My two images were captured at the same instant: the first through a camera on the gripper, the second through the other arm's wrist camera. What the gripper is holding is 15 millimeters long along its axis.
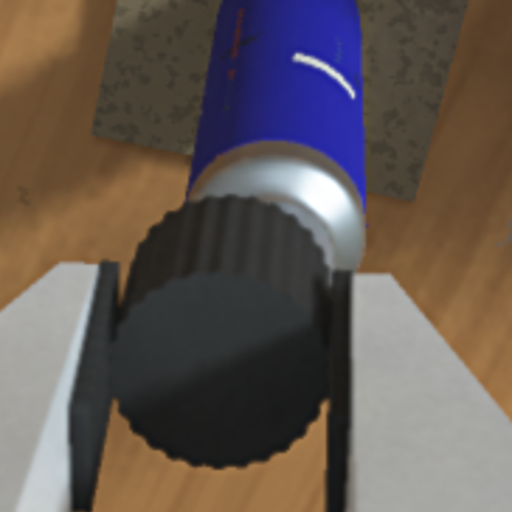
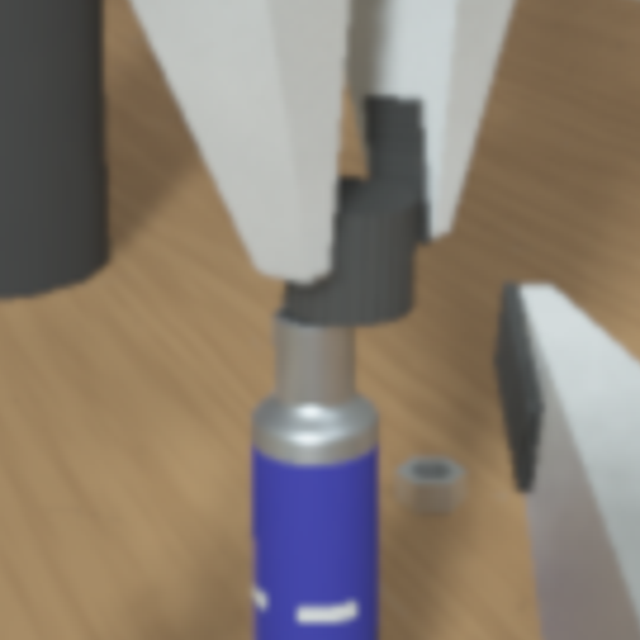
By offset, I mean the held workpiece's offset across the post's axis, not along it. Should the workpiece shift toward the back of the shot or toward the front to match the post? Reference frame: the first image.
Toward the back
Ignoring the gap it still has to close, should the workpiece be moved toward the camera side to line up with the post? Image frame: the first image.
No
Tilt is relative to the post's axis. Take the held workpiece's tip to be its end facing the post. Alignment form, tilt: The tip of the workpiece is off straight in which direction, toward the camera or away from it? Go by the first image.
The tip is off straight by 2° away from the camera.
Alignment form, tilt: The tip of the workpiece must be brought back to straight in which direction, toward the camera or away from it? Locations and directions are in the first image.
The tip must be brought back 2° toward the camera.
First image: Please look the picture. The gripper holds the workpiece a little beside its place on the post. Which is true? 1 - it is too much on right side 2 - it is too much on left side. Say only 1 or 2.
2
